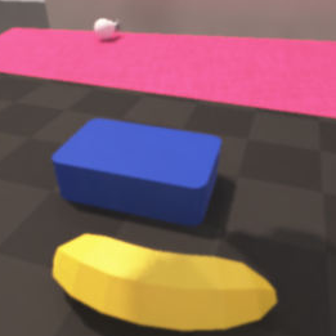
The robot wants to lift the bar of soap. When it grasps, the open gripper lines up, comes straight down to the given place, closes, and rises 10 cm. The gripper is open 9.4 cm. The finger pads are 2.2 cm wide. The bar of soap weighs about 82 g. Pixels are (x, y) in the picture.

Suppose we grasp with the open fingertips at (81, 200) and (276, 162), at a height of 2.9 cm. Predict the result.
The fingers miss it, and close on air.
